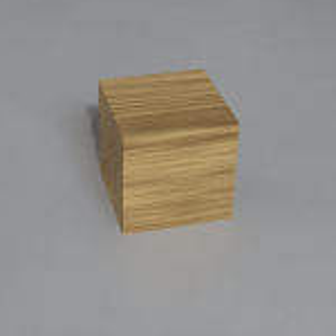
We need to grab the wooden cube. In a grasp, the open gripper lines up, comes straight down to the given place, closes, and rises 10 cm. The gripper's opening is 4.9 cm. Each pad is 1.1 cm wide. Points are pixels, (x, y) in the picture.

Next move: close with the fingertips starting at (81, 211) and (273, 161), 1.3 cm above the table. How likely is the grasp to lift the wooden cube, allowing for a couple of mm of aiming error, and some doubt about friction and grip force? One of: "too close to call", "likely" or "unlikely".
too close to call
